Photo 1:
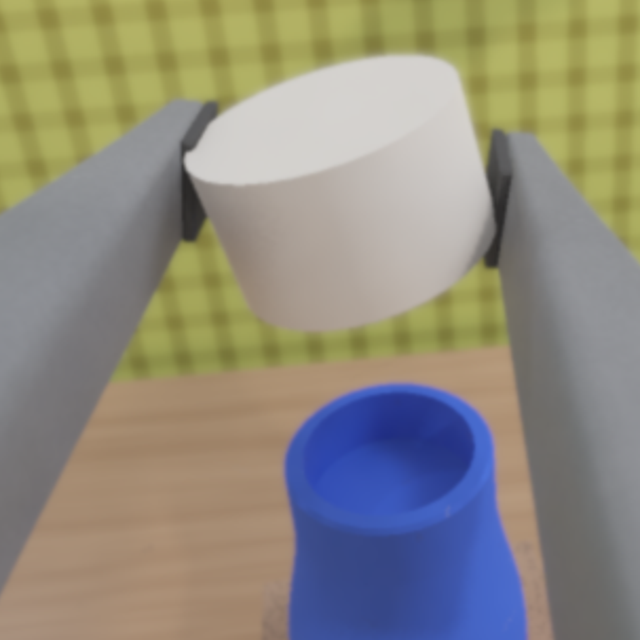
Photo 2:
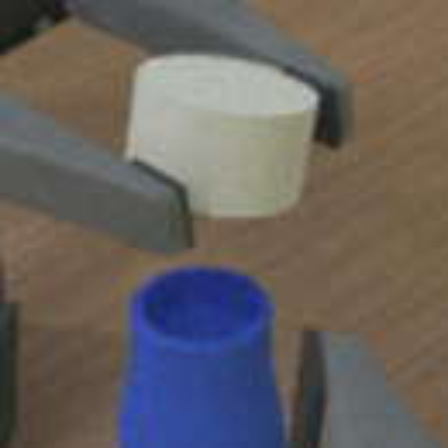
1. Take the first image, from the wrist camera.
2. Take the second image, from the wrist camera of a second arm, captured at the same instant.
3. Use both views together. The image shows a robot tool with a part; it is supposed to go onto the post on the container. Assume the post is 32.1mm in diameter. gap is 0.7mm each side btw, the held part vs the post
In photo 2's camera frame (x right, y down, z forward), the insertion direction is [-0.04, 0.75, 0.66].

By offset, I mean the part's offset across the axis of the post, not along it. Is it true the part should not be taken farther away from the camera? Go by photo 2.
No
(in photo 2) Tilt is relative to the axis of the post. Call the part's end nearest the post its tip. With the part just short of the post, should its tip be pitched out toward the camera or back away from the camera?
Back away from the camera
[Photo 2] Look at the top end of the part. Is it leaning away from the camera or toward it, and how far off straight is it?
Away from the camera, 8 degrees
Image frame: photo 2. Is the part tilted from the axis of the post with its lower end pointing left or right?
left
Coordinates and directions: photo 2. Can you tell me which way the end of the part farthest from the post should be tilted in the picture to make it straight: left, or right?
Left
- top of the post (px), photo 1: x=388, y=448
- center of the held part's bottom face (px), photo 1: x=369, y=249
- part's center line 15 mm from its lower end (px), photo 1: x=336, y=155
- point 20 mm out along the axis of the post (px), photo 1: x=376, y=341
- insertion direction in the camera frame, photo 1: [0.06, 0.89, 0.44]
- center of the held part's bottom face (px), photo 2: x=211, y=181
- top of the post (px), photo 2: x=201, y=305
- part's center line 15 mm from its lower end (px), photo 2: x=223, y=113
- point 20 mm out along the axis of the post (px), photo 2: x=201, y=229
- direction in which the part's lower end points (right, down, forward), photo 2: [-0.17, 0.83, 0.53]
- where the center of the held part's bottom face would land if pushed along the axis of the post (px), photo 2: x=211, y=311
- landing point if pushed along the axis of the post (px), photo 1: x=389, y=433
